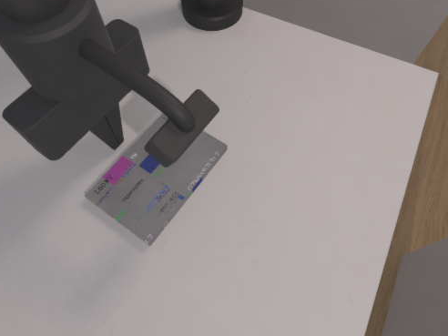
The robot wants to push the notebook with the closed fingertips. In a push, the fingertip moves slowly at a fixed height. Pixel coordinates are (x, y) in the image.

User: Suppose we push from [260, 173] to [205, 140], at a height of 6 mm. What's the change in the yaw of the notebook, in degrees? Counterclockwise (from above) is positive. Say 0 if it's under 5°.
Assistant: 14
